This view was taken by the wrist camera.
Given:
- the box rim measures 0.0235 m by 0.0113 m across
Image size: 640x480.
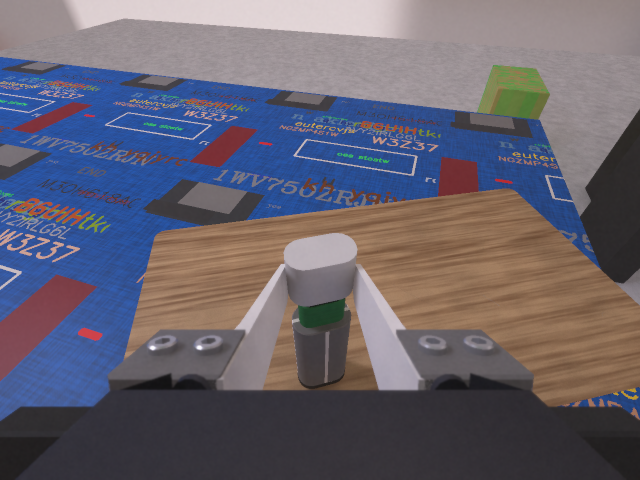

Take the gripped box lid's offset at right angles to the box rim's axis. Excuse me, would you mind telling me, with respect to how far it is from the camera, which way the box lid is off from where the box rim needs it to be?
Too near the camera

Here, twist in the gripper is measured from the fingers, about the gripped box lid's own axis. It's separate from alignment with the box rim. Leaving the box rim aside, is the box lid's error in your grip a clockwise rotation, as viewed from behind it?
No

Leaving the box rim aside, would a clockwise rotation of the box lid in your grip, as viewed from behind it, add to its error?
No

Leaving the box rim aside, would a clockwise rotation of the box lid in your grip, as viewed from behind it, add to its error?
No
